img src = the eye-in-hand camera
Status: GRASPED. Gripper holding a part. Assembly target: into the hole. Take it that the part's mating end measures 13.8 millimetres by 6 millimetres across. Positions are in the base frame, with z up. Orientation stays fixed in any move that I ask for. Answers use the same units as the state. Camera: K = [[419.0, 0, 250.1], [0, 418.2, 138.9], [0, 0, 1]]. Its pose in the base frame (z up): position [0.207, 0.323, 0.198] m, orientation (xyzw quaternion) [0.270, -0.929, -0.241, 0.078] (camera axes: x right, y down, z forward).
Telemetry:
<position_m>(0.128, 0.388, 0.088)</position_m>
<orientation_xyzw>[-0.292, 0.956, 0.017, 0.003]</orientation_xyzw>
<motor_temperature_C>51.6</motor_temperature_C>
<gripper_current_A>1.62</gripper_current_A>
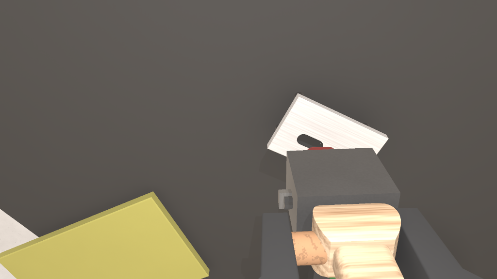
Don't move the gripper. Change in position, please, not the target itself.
(0.000, 0.000, 0.000)

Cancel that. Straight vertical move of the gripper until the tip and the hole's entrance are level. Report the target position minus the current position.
(0.000, 0.000, -0.016)
